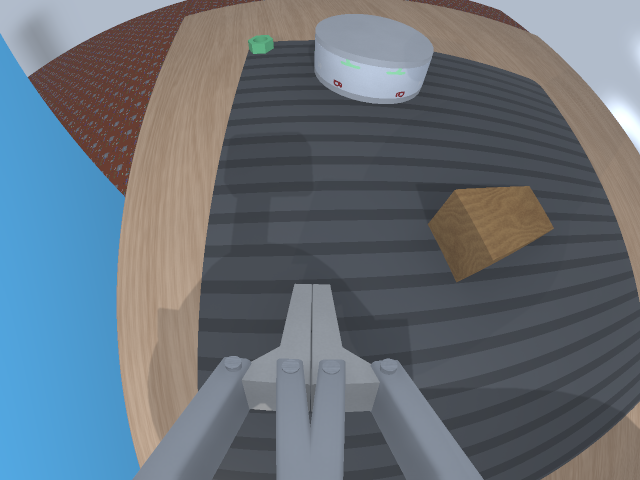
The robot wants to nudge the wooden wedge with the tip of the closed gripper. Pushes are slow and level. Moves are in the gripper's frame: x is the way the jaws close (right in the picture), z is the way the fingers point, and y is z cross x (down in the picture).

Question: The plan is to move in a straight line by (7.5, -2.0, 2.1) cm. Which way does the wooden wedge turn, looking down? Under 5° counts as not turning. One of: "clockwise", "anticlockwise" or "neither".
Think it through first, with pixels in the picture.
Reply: The push goes from (312, 298) to (465, 237).
In the picture, it goes mostly right.
The center of mass is at (496, 224). Projected to the push's height, it's at (492, 228).
The push's line passes through the center of mass.
Pushing right, through the center of mass, slides it with almost no turn.
Answer: neither
